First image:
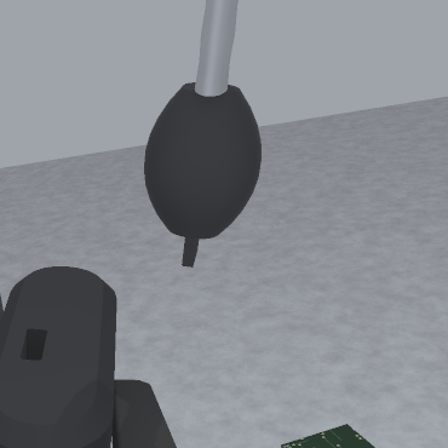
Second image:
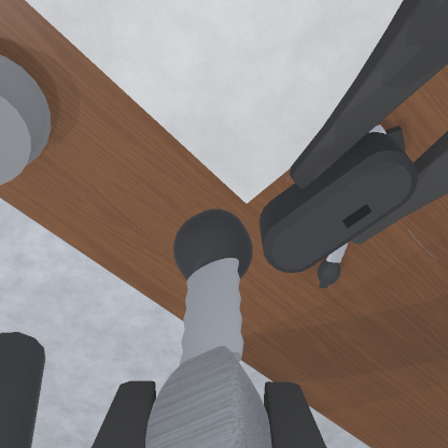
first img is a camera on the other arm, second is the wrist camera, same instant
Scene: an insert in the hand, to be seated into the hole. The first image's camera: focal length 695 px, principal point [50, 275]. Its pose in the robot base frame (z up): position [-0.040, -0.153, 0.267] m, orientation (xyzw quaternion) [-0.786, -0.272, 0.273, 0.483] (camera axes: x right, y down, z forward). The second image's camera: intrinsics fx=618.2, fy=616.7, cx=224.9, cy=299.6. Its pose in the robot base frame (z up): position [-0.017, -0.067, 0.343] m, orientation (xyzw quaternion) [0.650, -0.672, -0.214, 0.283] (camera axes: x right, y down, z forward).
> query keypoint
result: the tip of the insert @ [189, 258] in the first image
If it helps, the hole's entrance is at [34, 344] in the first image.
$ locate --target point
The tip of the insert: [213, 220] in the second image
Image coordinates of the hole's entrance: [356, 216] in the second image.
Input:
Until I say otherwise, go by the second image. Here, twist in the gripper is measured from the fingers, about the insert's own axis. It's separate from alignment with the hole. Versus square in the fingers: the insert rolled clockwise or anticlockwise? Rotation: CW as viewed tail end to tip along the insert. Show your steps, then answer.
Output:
Across its tip, its midline runs from [202, 226] to [225, 215]
Square in the fingers, that would run from [200, 220] to [226, 221]
So it's rolled about 29° anticlockwise
So: anticlockwise
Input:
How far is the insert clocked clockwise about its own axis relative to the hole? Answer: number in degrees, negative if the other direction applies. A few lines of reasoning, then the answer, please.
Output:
Across its tip, its midline runs from [202, 226] to [225, 215]
Matched to the hole, that would run from [203, 228] to [223, 213]
So it's rolled about 11° clockwise
So: 11
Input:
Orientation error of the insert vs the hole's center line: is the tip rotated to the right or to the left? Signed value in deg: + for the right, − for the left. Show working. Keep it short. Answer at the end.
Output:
Tip at [213, 220]
50 mm back along its center line: [211, 351]
If it were straight, that would be at [211, 351]
The difference has a component of 0.0 px to the right
At about 6.33 px/mm, that's 0.0 / 6.33 = 0.0 mm
Its tail end leans asin(0.0 / 50) = 0° that way
So: 0
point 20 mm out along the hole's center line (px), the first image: [37, 175]
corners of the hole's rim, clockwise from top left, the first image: [27, 328], [47, 330], [41, 360], [19, 359]
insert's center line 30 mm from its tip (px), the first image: [216, 42]
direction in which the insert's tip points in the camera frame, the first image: [-0.03, 0.90, 0.44]
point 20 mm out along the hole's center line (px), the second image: [376, 256]
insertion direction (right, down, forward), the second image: [-0.01, -0.52, 0.86]
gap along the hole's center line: 0.3 mm
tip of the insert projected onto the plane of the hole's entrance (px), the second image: [213, 220]
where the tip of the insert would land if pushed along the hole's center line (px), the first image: [189, 261]
